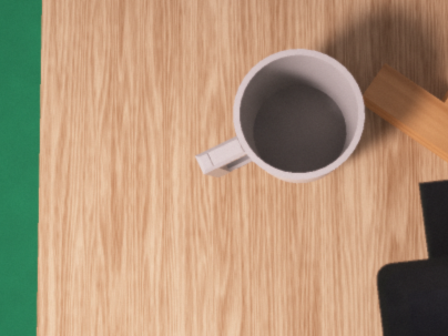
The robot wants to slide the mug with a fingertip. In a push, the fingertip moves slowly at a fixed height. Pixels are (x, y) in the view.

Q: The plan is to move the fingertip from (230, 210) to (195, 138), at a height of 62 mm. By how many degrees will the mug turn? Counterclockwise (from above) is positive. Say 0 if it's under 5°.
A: -29
